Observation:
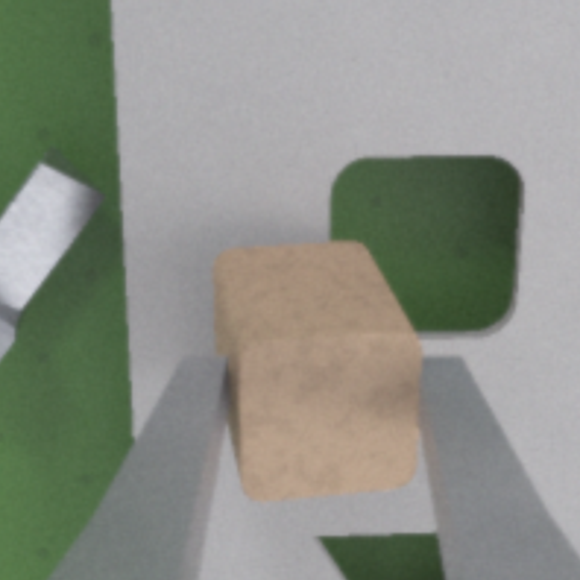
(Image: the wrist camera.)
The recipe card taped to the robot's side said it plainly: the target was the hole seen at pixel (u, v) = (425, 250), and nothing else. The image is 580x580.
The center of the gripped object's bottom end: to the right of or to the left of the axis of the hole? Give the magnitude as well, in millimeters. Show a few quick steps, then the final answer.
Leading end at (291, 316), hole at (425, 250)
Gap along the axis ≈ 2.9 mm
Pushed straight in, it lands at (290, 308)
Its miss has a component of 146.4 px to the left
Scale that way ≈ 6.97 px/mm
Offset = 146.4 / 6.97 = 21.0 mm
=> left, 21.0 mm
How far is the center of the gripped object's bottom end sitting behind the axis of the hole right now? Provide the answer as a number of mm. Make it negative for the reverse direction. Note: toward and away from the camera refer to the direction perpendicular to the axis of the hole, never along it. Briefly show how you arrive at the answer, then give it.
Leading end at (291, 316), hole at (425, 250)
Gap along the axis ≈ 2.9 mm
Pushed straight in, it lands at (290, 308)
Its miss has a component of 14.7 px away from the viewer
Scale that way ≈ 6.51 px/mm
Offset = 14.7 / 6.51 = 2.3 mm
=> 2.3
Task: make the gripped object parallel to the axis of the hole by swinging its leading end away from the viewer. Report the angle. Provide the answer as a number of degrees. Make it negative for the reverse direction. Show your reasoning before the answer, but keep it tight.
Leading end at (291, 316)
20 mm back along its center line: (317, 383)
If it were straight, that would be at (301, 374)
The difference has a component of 14.2 px away from the viewer
At about 7.17 px/mm, that's 14.2 / 7.17 = 2.0 mm
Its tail end leans asin(2.0 / 20) = 6° that way, so its leading end points toward the viewer
=> 6
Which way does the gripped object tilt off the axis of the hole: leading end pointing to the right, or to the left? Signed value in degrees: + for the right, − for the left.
-5
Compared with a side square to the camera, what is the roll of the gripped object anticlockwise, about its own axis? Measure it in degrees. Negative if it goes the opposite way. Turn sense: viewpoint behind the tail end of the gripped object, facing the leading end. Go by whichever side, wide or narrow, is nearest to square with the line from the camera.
-19
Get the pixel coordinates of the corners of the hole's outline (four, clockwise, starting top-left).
(330, 156), (527, 154), (514, 337), (328, 341)
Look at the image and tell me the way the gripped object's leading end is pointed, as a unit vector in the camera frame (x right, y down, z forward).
[-0.18, -0.43, 0.89]
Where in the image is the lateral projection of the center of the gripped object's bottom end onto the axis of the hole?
(429, 257)
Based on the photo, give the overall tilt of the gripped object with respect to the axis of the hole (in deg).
7 degrees
